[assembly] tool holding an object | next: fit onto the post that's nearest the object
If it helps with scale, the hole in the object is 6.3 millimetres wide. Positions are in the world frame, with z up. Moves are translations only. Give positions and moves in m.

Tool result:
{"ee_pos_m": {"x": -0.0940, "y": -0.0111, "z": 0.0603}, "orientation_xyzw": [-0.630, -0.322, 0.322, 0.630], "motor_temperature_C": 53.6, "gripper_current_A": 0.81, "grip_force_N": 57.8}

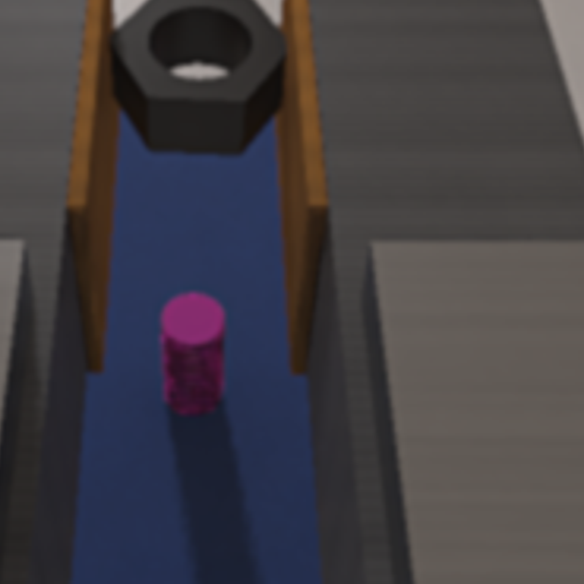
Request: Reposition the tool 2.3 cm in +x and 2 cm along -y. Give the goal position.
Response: {"x": -0.0710, "y": -0.0311, "z": 0.0603}

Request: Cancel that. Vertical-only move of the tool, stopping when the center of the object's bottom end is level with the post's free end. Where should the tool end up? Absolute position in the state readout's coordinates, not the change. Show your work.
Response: Now at {"x": -0.0940, "y": -0.0111, "z": 0.0603}
Move by {"x": 0.0000, "y": 0.0000, "z": -0.0378}
x: -0.0940 + 0.0000 = -0.0940
y: -0.0111 + 0.0000 = -0.0111
z: 0.0603 - 0.0378 = 0.0225
=> {"x": -0.0940, "y": -0.0111, "z": 0.0225}
